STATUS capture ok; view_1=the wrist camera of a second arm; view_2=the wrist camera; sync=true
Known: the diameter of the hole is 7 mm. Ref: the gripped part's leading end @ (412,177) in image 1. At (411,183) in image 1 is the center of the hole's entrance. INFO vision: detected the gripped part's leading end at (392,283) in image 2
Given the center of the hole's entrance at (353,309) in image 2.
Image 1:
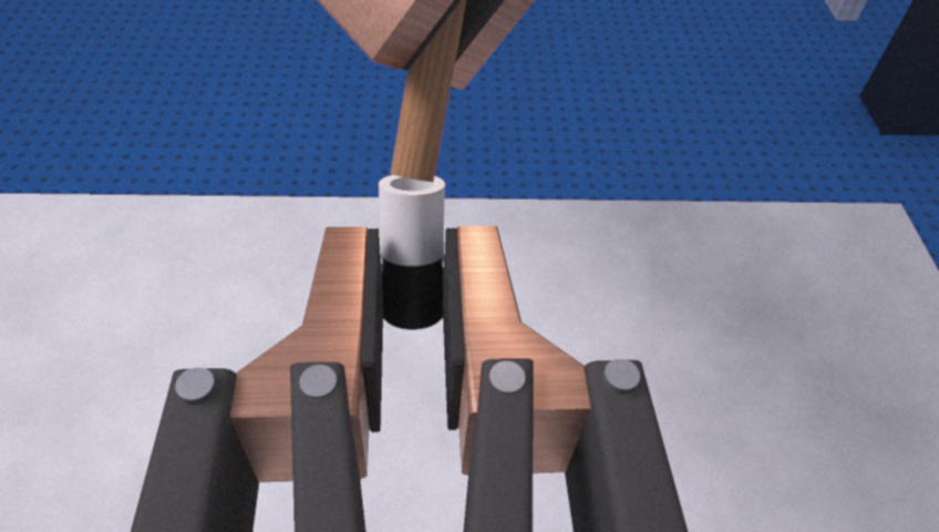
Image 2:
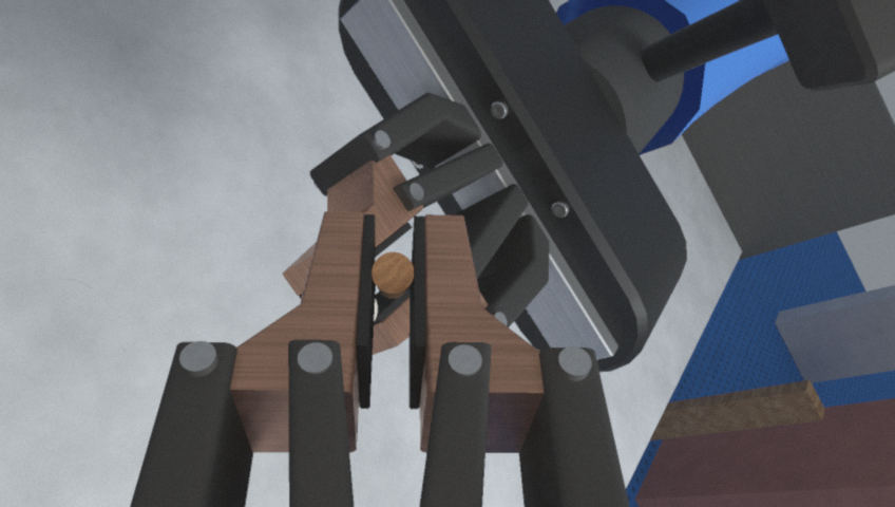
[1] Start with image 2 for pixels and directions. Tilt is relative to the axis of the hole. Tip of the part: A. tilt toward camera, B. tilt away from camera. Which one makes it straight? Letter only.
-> A
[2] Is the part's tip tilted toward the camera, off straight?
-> No.
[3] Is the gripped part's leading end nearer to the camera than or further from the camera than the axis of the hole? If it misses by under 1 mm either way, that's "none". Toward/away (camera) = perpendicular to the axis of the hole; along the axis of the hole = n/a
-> Further
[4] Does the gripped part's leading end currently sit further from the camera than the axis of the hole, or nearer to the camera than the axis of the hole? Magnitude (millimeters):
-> 7.7 mm further
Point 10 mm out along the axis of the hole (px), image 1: (411,121)
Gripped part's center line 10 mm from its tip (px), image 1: (424,108)
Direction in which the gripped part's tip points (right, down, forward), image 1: [-0.19, 0.97, 0.17]
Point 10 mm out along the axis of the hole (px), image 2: (367,308)
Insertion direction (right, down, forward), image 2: [-0.39, 0.08, 0.92]
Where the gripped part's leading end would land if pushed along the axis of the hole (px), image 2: (386,284)
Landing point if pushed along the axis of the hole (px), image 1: (412,203)
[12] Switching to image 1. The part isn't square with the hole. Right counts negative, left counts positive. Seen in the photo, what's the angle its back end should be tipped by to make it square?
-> 10°
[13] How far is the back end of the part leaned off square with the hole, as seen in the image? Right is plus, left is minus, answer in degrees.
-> 10°
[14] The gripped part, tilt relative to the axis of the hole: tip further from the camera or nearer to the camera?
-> Nearer
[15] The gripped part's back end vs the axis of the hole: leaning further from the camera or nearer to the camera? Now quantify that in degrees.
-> 15° further
